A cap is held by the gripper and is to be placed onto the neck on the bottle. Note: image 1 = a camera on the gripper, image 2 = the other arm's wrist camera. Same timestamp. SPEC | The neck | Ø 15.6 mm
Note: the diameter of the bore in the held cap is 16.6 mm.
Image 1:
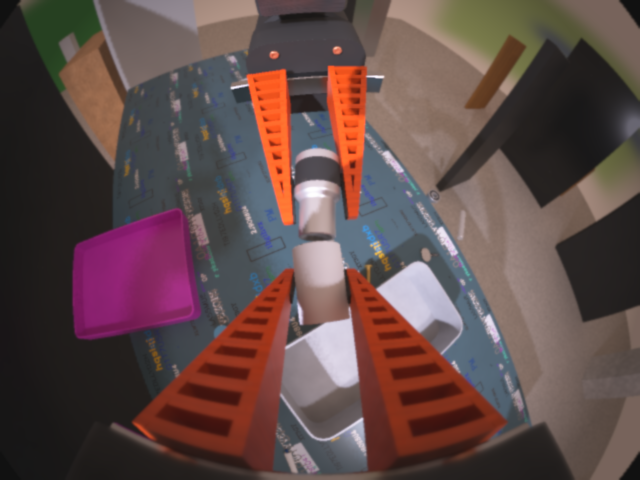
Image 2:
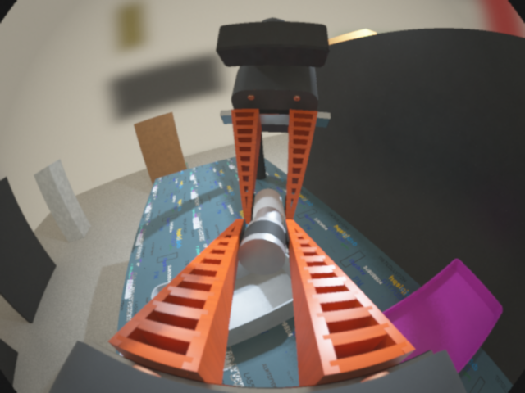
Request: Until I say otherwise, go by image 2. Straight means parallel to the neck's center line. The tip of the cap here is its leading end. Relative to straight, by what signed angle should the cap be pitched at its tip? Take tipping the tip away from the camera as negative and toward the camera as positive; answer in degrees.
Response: +2°

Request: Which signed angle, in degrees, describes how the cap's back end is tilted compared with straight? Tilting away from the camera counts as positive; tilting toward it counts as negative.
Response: -2°

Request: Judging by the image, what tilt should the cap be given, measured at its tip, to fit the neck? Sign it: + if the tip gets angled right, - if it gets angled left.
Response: -7°

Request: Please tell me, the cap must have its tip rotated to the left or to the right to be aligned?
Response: To the left.

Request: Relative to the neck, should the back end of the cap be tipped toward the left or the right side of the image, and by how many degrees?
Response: Toward the right side, 7 degrees

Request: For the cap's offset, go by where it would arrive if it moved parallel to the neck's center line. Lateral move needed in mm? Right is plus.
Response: -1.3 mm

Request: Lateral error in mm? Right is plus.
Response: 1.3 mm

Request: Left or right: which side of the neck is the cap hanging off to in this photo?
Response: right

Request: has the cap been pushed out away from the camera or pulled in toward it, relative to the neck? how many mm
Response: pushed out away from the camera, 5.9 mm
